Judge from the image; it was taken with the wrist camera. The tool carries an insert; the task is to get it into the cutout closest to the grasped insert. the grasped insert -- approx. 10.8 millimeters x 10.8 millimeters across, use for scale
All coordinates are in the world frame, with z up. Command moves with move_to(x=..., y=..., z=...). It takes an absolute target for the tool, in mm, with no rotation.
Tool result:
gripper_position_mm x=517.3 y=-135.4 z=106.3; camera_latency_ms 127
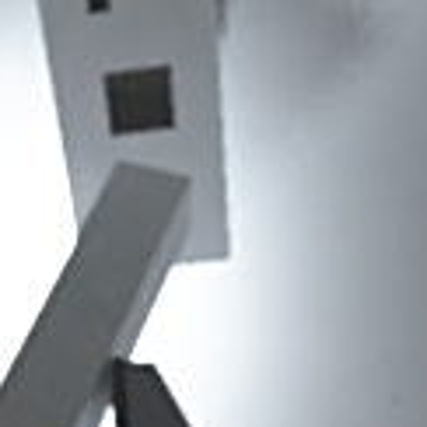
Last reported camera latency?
127 ms
